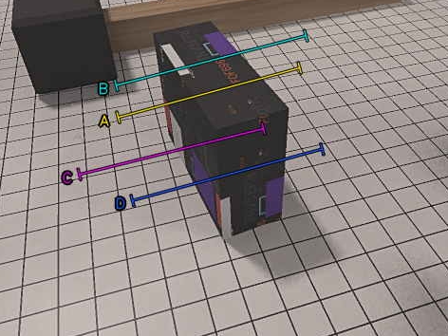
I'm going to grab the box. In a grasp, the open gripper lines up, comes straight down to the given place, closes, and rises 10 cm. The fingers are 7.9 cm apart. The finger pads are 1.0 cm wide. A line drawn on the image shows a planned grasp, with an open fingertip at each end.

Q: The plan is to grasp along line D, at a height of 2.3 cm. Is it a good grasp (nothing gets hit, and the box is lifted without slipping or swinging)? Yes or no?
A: Yes
